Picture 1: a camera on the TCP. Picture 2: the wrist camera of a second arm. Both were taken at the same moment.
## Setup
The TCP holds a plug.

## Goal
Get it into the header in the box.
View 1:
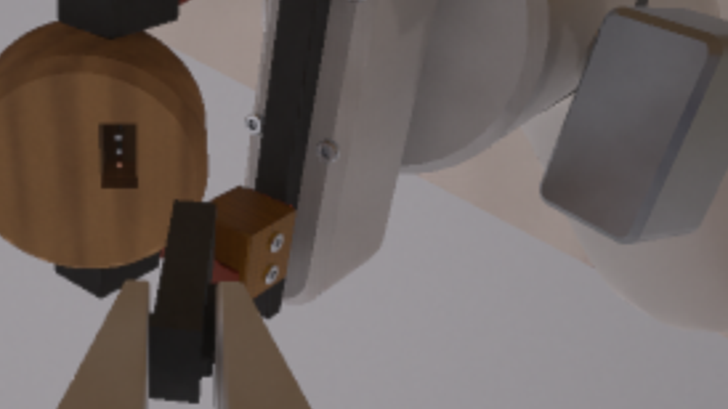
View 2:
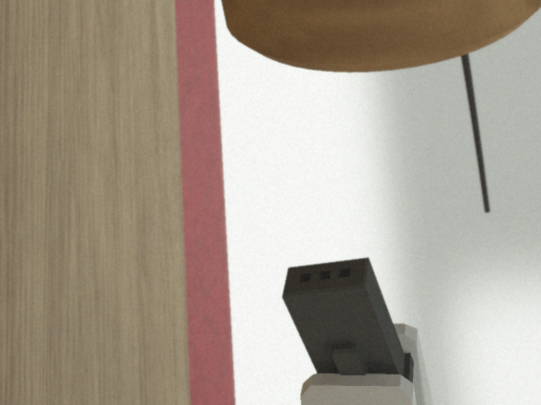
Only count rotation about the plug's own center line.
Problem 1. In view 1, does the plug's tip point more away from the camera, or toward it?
Away

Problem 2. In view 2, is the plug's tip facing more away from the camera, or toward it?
Toward
